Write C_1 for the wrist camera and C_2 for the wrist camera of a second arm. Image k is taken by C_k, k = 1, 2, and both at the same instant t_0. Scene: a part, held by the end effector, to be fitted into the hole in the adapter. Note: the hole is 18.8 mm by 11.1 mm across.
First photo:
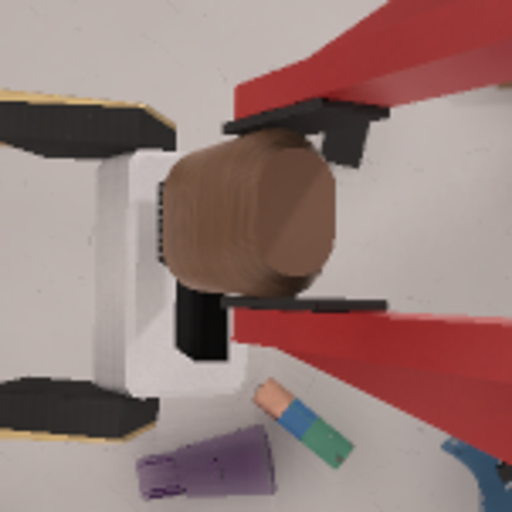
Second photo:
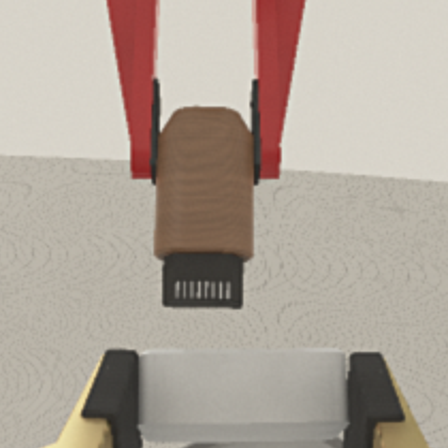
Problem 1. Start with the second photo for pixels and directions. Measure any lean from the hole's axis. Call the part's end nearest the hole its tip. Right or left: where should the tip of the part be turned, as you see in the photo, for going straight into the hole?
right

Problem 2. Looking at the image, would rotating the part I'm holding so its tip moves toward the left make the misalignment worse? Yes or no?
Yes

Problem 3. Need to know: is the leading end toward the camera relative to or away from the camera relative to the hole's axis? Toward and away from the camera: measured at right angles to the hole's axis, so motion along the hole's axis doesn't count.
toward

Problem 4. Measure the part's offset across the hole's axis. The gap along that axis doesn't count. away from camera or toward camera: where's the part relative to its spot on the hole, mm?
toward camera, 9.8 mm

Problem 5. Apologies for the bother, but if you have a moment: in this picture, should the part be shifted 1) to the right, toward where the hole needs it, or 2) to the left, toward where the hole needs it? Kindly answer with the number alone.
1

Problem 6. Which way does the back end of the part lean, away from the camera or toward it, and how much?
Toward the camera, 9 degrees.

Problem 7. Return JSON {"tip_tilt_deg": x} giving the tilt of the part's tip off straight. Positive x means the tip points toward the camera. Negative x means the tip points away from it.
{"tip_tilt_deg": -9}

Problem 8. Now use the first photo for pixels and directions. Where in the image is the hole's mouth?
[202, 311]

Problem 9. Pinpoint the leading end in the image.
[187, 223]

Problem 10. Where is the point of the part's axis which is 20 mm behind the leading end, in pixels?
[227, 219]

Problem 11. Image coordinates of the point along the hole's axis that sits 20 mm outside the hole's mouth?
[258, 315]

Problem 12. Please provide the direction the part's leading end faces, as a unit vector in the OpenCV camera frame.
[-0.40, -0.04, 0.91]

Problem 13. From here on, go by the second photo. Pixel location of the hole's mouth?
[270, 364]

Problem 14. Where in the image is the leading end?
[202, 304]

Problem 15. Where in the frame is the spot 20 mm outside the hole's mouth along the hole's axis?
[267, 282]

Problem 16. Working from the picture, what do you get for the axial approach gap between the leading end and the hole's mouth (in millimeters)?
11.5

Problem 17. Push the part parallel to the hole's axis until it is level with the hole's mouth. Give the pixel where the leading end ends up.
[202, 354]

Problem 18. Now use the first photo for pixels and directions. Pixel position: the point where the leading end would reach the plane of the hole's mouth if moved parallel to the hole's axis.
[158, 225]
